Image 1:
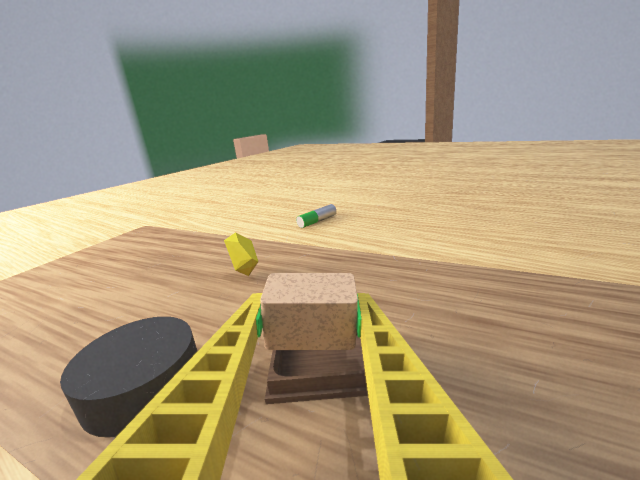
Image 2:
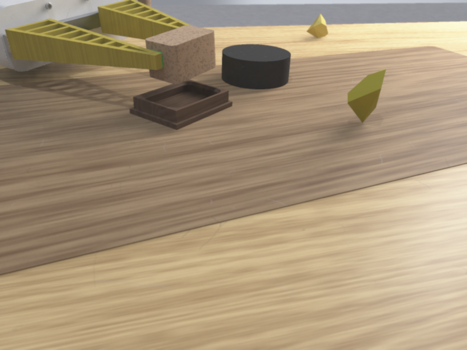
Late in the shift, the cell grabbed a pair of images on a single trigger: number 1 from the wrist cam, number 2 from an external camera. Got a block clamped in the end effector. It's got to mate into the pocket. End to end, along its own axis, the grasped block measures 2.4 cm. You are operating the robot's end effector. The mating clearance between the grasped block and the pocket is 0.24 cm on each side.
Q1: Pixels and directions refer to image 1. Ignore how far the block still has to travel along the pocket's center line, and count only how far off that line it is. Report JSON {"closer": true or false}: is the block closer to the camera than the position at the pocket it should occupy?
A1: {"closer": true}

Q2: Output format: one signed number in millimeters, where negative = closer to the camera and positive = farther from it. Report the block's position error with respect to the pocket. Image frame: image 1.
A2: -3

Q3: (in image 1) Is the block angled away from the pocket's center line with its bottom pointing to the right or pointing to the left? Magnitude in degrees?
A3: 5° left

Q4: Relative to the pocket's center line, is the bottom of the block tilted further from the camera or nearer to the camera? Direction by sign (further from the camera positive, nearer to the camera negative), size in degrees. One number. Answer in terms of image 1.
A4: 1

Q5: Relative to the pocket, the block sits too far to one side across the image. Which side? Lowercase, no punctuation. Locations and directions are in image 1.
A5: left

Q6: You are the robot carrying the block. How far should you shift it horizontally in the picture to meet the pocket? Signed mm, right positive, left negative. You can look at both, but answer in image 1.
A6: +6 mm
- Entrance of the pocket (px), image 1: x=325, y=346
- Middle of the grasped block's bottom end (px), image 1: x=311, y=331
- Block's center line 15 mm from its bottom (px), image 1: x=310, y=304
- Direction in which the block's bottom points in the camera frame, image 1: [0.00, 0.92, 0.38]
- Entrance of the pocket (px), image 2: x=182, y=93
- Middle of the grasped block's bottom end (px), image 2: x=183, y=71
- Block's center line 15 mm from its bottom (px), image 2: x=181, y=49
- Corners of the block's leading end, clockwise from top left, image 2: x=147, y=76, x=189, y=59, x=217, y=66, x=176, y=85
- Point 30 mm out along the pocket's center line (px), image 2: x=181, y=48
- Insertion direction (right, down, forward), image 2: [-0.04, 0.87, 0.48]
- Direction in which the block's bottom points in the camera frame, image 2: [0.02, 0.84, 0.54]
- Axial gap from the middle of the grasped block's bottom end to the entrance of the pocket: 13 mm
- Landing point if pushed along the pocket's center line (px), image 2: x=183, y=90
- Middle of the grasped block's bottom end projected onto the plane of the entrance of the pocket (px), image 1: x=313, y=352

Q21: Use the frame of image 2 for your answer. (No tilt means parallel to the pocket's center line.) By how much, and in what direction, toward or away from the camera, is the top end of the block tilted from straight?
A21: 3° toward the camera

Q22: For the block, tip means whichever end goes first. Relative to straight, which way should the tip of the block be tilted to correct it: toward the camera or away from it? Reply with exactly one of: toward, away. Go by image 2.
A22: toward
